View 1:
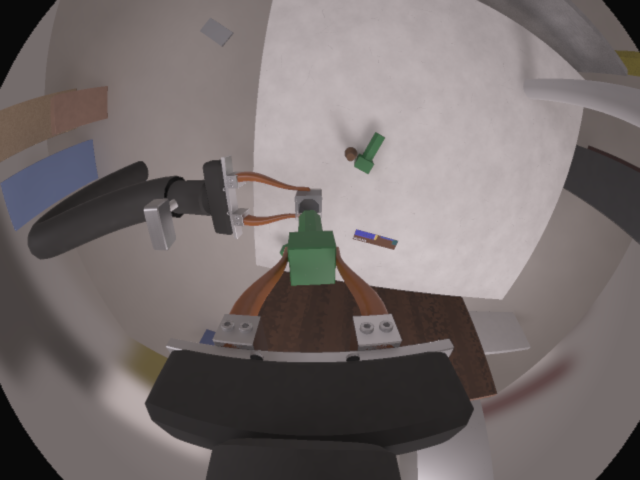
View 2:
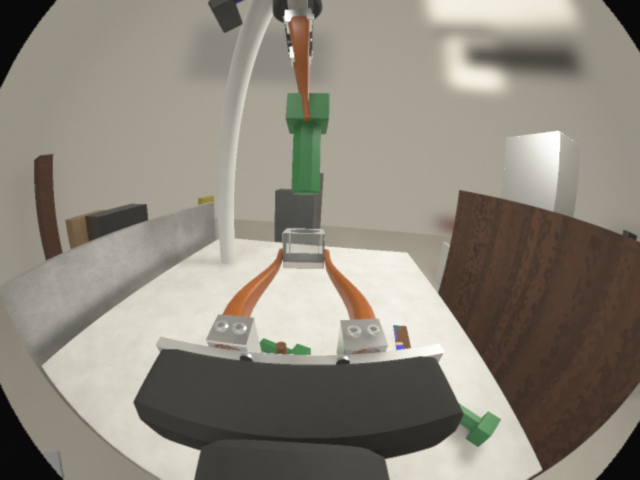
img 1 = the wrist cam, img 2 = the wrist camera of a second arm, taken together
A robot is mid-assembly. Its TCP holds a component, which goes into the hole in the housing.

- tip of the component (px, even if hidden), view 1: (309, 219)
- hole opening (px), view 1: (308, 208)
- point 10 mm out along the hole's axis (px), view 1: (308, 212)
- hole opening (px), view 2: (304, 230)
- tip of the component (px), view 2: (305, 193)
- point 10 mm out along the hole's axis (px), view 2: (304, 218)
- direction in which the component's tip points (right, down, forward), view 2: [-0.01, 1.00, 0.08]
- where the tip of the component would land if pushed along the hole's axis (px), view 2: (304, 230)
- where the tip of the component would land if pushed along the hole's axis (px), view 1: (310, 208)
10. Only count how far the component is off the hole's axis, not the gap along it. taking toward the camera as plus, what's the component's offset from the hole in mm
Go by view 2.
-2 mm
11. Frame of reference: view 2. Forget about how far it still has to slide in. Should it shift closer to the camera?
Yes
